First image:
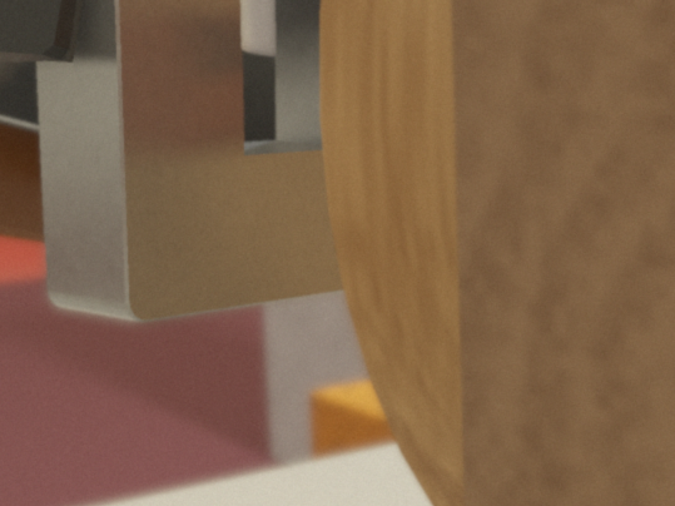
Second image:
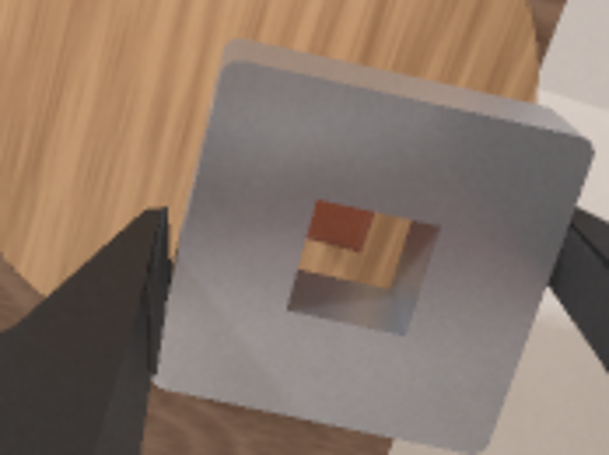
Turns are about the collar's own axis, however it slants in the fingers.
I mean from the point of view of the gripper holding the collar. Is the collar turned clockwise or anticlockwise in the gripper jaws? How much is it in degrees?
15° clockwise

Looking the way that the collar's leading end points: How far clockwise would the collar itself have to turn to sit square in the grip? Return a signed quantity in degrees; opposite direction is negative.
-15

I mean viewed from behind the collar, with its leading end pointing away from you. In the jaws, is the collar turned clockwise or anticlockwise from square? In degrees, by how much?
15° clockwise

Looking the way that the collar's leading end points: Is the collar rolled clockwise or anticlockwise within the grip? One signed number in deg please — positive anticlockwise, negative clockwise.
-15
